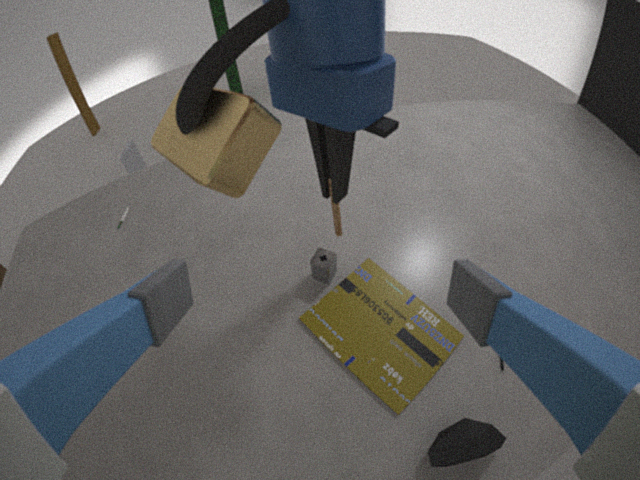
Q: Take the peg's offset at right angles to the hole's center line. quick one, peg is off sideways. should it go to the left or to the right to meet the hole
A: to the left
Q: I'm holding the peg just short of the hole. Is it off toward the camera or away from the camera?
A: It's off away from the camera.
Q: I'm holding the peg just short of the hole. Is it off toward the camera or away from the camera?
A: It's off away from the camera.
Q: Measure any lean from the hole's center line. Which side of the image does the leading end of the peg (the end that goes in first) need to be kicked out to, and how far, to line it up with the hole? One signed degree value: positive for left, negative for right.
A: 3°
